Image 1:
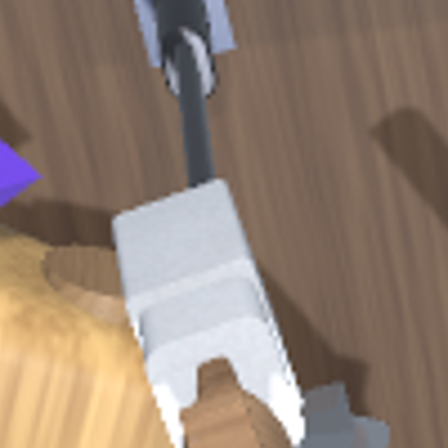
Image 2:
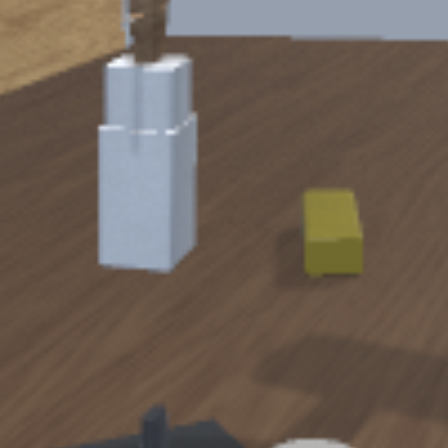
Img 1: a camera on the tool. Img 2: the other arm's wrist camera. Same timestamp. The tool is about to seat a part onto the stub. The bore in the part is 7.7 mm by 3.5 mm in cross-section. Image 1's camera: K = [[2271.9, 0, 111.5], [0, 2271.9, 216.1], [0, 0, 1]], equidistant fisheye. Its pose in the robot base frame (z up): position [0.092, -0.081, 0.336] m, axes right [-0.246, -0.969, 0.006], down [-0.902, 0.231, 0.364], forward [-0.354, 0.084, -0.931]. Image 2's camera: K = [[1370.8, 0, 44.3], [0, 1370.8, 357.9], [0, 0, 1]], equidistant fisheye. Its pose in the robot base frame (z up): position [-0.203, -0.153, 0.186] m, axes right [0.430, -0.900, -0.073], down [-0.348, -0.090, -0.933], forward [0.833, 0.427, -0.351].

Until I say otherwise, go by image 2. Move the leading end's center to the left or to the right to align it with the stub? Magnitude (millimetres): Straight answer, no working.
Left, 0.4 mm

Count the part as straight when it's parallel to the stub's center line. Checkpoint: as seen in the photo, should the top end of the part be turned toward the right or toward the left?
left

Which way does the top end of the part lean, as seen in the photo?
Right

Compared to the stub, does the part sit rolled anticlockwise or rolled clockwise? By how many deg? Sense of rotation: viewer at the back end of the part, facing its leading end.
Anticlockwise, 5 degrees

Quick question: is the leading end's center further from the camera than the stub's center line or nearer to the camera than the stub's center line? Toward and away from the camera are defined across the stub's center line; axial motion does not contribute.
Further
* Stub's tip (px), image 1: (206, 210)
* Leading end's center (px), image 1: (193, 268)
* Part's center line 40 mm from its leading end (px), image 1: (234, 431)
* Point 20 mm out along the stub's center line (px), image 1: (214, 278)
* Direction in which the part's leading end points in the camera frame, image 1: [-0.06, -0.33, 0.94]
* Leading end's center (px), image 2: (148, 255)
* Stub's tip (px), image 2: (153, 412)
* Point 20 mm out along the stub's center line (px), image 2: (148, 302)
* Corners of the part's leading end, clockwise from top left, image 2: (97, 265), (127, 238), (195, 245), (170, 272)
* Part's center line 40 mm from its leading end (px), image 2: (149, 19)
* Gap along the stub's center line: 26.9 mm
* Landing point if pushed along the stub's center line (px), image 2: (155, 402)
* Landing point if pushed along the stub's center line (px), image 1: (183, 177)
